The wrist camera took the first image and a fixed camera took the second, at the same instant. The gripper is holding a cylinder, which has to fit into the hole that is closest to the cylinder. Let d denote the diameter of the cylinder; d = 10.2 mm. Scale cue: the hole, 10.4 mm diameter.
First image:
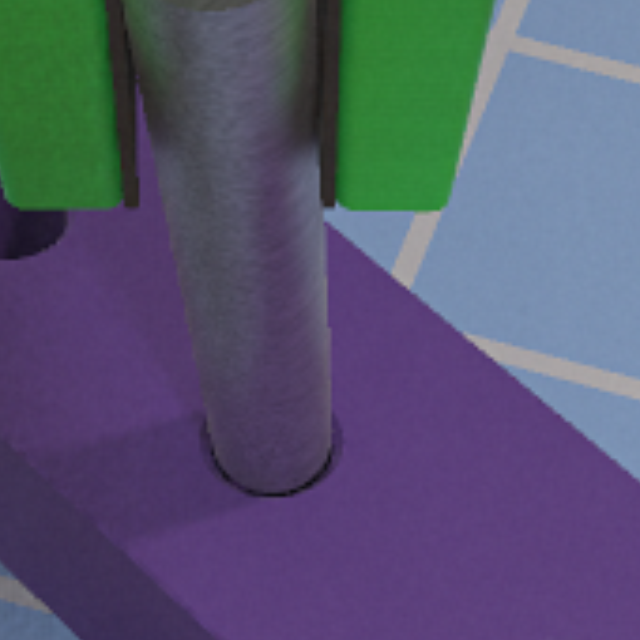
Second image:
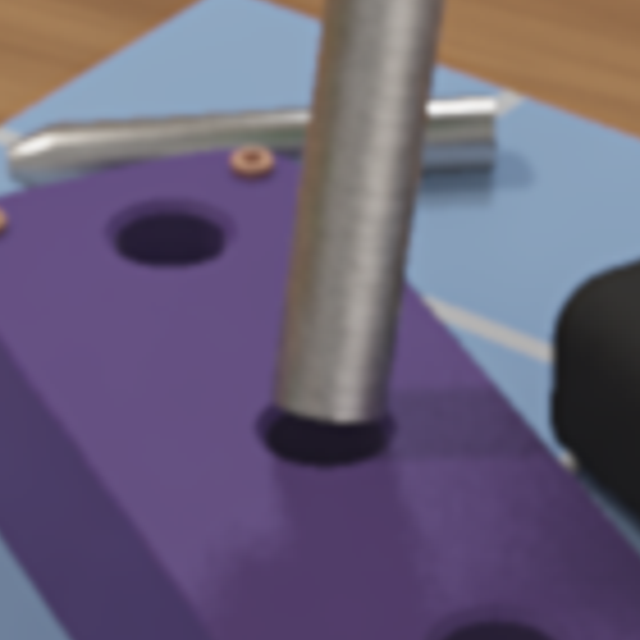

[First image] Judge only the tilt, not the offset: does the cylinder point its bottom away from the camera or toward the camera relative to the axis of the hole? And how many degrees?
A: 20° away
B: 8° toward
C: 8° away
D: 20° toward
A
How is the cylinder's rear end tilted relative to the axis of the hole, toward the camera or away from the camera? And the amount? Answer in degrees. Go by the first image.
Toward, 20°
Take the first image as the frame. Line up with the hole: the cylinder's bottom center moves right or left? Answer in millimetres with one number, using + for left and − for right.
0
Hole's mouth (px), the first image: (271, 440)
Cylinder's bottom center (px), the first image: (271, 433)
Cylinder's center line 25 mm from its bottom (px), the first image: (255, 299)
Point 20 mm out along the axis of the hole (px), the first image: (264, 257)
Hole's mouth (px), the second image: (325, 428)
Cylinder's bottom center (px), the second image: (328, 404)
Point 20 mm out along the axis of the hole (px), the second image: (327, 228)
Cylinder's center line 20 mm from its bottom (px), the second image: (360, 176)
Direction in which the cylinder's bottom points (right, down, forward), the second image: [-0.12, 0.94, 0.31]
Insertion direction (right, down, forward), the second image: [0.03, 0.80, 0.60]
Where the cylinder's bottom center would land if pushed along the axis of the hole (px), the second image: (328, 422)
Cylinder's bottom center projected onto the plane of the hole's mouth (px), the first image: (272, 449)
